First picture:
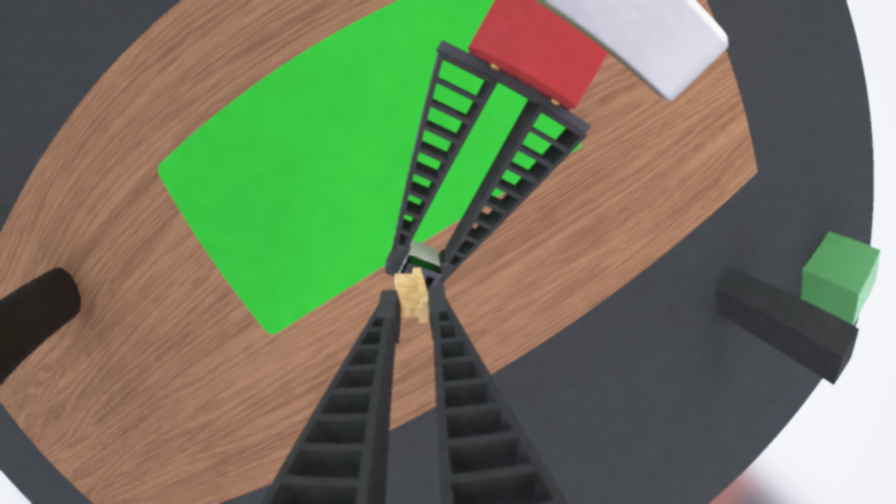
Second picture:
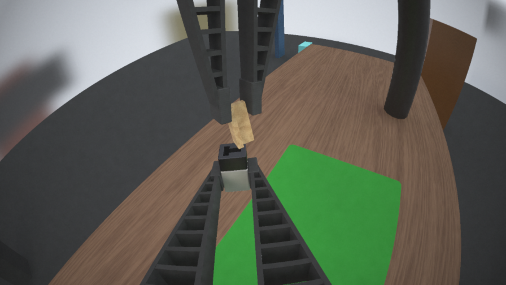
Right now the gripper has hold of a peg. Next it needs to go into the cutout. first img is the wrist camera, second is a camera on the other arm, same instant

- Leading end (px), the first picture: x=407, y=278
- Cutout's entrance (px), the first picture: x=418, y=284
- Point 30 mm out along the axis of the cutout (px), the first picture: x=421, y=316
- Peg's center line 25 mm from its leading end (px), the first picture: x=414, y=308
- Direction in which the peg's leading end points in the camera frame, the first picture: [-0.22, -0.50, 0.84]
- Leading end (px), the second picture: x=244, y=141
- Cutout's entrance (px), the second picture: x=232, y=149
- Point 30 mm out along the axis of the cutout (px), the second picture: x=226, y=112
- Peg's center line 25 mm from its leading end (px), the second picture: x=235, y=108
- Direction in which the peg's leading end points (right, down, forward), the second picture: [0.21, 0.84, 0.49]
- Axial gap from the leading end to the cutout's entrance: 10 mm
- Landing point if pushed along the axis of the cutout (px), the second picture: x=245, y=153
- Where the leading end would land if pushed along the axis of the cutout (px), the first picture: x=406, y=269
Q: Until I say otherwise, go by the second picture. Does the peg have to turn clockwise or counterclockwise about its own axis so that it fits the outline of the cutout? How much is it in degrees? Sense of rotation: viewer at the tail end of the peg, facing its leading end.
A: Clockwise, 18.9 degrees
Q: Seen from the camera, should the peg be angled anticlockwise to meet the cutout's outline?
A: No
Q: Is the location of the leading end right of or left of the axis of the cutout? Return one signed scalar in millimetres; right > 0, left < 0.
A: 9
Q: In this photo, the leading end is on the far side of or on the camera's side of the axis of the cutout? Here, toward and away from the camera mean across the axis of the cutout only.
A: Camera's side
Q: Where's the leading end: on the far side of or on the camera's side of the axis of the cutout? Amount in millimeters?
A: Camera's side, 7 mm
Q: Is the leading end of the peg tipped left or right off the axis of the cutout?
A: Right
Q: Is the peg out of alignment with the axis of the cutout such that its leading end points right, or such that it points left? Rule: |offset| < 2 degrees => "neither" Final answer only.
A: Right
